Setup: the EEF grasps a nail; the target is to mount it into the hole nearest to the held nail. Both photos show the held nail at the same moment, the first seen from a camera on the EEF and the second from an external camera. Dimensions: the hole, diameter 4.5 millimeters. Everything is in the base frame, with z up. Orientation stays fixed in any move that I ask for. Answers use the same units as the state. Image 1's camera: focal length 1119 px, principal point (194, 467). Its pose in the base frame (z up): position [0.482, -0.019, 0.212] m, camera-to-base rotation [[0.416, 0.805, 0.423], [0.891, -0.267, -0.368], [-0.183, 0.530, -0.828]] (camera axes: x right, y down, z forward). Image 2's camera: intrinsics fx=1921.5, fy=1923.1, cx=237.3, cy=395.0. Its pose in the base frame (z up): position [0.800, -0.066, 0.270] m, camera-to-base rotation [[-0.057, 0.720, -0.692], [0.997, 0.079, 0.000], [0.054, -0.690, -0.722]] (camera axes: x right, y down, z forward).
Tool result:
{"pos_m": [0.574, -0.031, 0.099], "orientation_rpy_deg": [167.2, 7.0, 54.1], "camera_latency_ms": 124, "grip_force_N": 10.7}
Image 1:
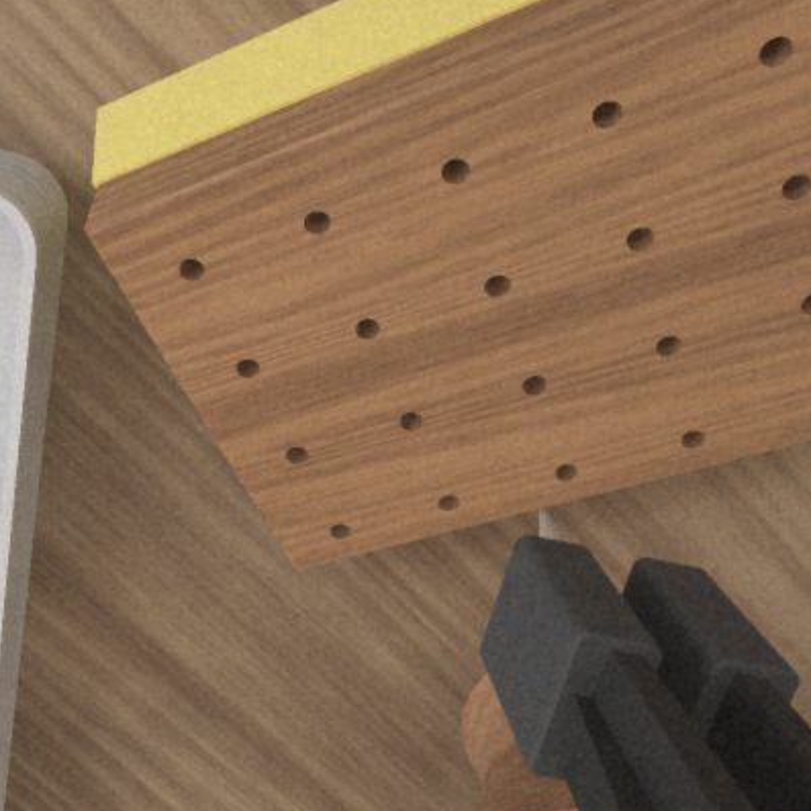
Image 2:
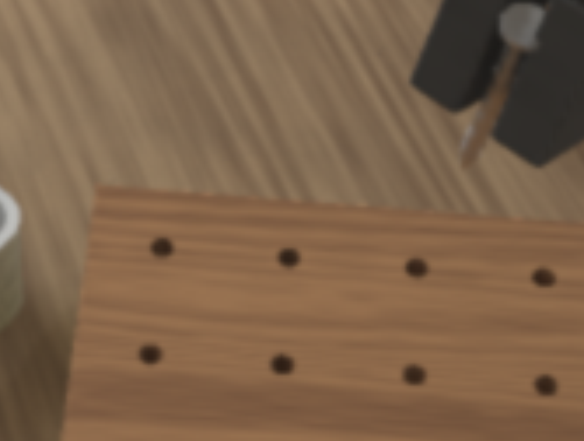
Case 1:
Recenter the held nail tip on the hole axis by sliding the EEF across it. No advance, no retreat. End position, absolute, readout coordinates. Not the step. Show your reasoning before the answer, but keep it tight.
Now at [0.574, -0.031, 0.099]
Move by [0.002, -0.001, 0.000]
x: 0.574 + 0.002 = 0.576
y: -0.031 - 0.001 = -0.032
z: 0.099 + 0.000 = 0.099
Answer: [0.576, -0.032, 0.099]
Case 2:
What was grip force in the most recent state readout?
10.7 N
